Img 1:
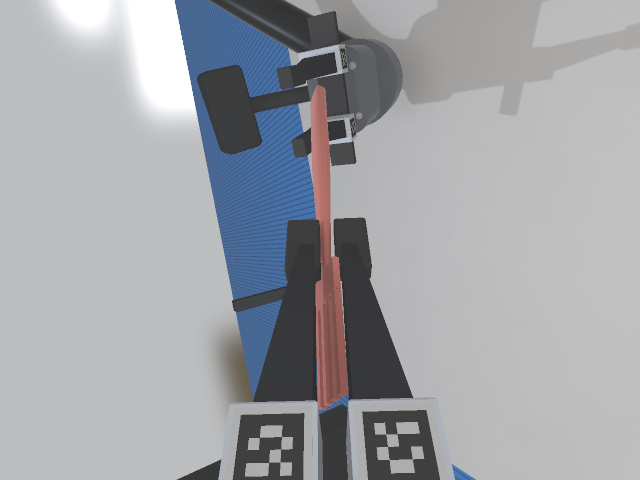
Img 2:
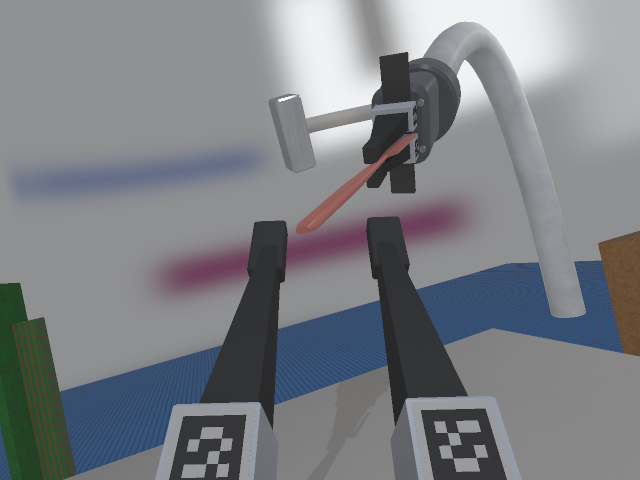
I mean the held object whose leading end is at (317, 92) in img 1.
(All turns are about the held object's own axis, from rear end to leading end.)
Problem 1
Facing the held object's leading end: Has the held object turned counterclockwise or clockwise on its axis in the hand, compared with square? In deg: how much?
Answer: 19° counterclockwise

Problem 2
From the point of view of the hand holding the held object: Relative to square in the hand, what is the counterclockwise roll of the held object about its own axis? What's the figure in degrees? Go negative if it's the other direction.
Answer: -19

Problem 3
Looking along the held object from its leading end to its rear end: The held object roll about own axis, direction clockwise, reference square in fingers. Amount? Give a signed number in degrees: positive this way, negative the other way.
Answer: -19

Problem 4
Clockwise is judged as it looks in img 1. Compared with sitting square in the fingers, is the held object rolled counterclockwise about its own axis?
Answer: no
